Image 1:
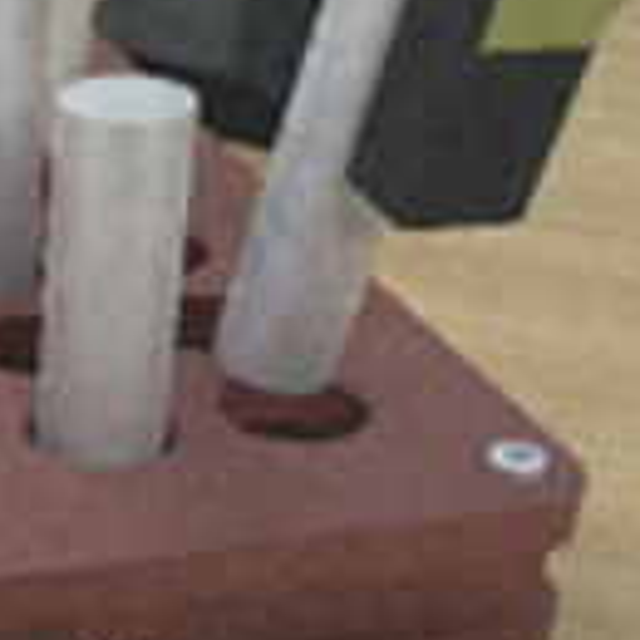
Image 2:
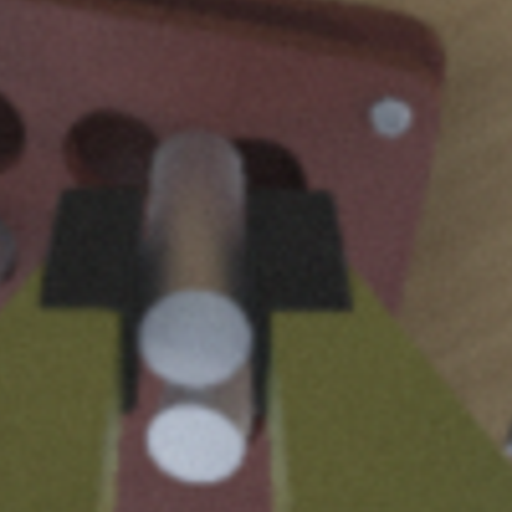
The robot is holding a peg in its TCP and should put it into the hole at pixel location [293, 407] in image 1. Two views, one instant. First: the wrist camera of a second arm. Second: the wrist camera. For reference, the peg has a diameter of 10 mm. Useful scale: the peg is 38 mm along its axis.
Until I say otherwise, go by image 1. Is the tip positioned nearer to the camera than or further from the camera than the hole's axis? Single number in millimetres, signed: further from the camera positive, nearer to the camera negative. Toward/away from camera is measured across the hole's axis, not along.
6.3
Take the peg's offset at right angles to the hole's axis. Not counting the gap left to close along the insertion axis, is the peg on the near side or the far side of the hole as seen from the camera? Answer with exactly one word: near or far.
far
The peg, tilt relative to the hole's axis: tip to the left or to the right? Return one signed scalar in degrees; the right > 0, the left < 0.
-10.0
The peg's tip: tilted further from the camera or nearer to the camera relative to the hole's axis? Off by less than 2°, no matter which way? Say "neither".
further
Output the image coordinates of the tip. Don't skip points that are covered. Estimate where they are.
[272, 358]
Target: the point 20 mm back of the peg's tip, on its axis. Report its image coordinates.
[347, 142]
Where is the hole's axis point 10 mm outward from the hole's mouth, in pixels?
[308, 293]
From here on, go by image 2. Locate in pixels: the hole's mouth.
[255, 184]
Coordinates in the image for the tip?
[197, 170]
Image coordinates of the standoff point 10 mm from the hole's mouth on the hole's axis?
[241, 229]
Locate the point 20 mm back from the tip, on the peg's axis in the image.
[196, 250]
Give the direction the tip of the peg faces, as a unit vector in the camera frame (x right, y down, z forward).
[-0.01, -0.36, 0.93]
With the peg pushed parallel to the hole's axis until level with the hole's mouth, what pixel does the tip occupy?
[198, 166]
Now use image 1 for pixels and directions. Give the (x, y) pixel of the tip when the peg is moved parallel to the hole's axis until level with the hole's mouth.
[270, 370]
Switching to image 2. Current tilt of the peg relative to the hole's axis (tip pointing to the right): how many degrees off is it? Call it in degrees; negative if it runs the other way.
-8.2
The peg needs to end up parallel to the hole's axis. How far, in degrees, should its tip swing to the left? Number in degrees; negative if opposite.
-8.2
